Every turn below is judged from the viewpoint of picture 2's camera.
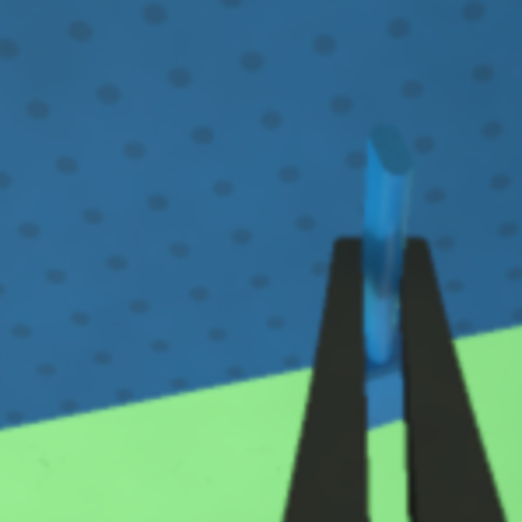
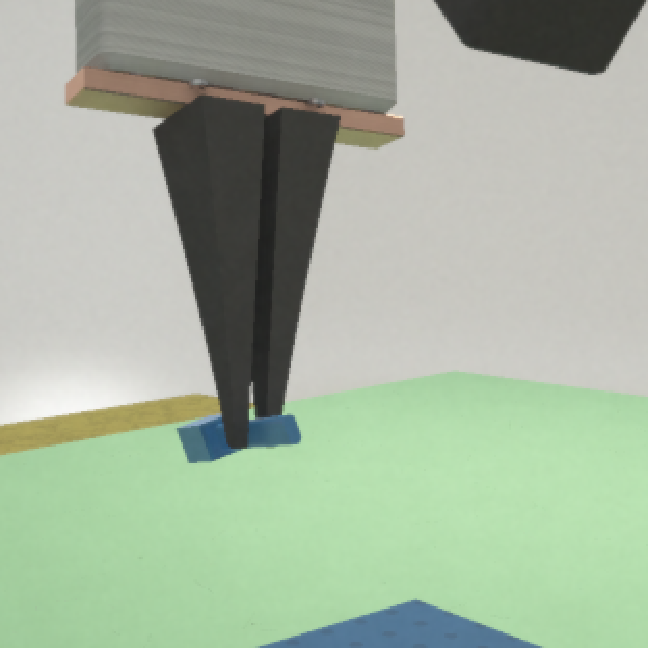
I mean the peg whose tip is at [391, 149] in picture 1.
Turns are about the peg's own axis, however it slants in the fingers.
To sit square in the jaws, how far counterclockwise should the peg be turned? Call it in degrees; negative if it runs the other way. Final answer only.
-19.1
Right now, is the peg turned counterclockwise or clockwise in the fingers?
counterclockwise
